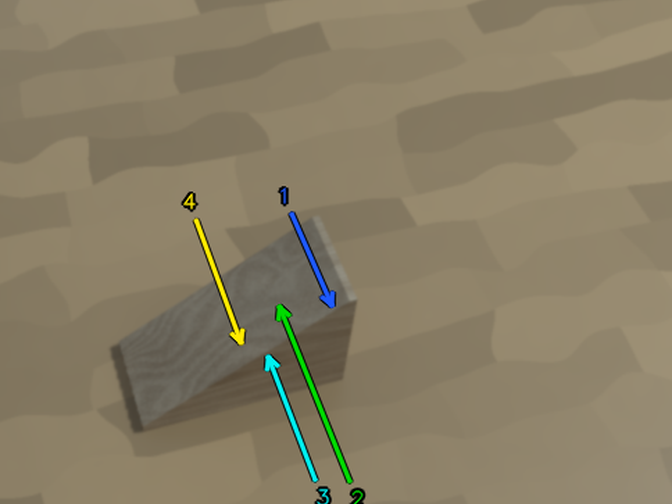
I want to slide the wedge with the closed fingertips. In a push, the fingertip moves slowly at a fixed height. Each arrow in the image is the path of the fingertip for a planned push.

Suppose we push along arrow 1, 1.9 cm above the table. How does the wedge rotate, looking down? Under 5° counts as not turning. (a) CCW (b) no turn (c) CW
c
